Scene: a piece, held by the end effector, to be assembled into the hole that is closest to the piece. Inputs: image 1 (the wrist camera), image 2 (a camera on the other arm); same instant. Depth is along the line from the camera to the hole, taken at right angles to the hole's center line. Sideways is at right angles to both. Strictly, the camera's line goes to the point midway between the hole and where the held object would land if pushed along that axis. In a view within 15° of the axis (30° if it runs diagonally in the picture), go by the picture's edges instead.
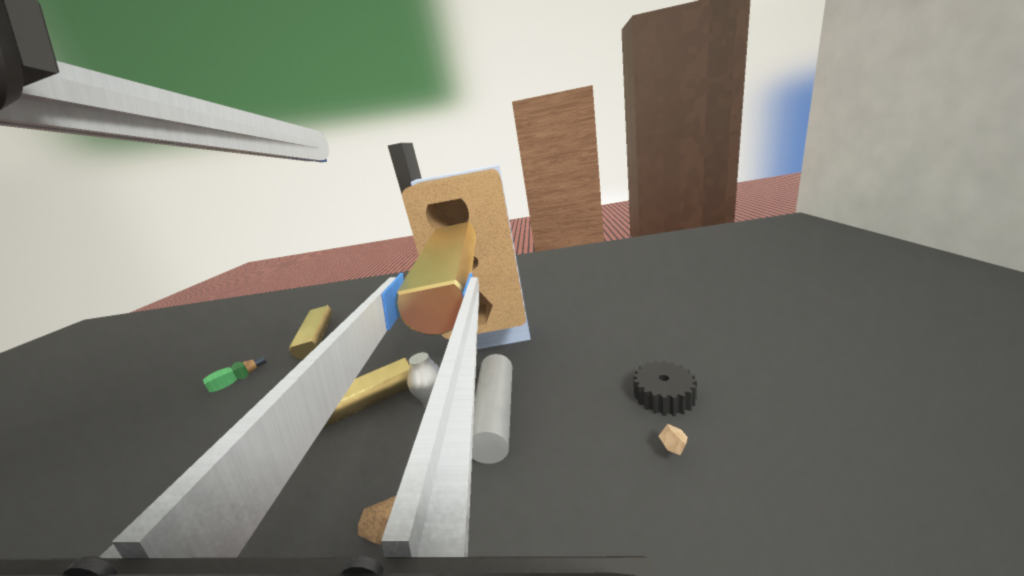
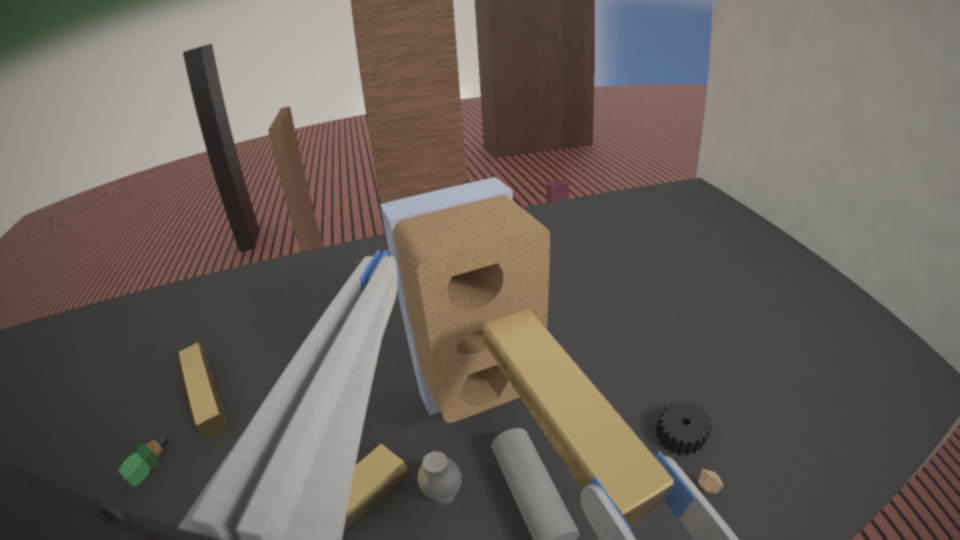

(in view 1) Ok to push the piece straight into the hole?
No. Move the piece 8.2 mm left and 12.0 mm up in the image. Then guide it straight in.
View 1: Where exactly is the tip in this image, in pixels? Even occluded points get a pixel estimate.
(455, 236)
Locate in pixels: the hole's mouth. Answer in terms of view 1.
(447, 214)
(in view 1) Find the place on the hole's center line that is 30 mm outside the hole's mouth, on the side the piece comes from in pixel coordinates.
(443, 221)
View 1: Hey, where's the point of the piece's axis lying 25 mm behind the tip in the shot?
(452, 244)
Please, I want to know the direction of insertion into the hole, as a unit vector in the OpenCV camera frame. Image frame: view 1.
[-0.06, -0.37, 0.93]
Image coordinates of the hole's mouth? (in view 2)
(476, 285)
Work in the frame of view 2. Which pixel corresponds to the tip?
(507, 327)
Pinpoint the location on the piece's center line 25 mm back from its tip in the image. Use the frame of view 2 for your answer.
(528, 355)
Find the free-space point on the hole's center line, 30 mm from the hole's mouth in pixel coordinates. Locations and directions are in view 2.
(498, 314)
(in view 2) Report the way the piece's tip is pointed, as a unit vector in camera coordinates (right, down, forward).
[-0.40, -0.50, 0.76]
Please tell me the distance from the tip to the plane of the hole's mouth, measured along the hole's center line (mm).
27.8
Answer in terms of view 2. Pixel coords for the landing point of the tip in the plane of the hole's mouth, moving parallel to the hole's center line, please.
(486, 300)
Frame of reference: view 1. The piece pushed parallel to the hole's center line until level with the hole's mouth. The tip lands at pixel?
(458, 228)
